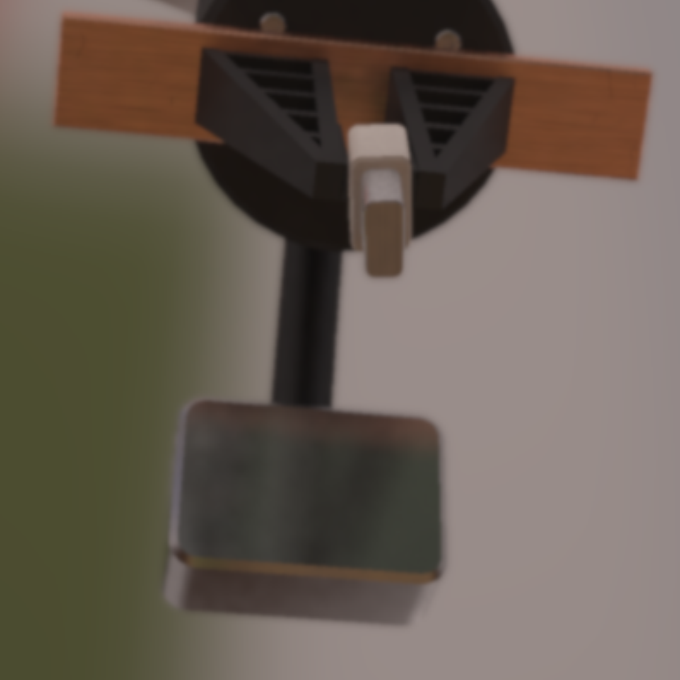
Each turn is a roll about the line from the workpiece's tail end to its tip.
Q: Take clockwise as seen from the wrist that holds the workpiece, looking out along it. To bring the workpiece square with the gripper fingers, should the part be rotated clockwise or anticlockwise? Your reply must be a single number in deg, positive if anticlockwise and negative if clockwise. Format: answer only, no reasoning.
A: +7

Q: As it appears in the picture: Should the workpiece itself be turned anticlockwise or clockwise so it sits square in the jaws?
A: Clockwise

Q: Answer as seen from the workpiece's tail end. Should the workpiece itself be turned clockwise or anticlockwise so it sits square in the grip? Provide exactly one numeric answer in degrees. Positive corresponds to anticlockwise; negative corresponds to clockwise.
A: +7
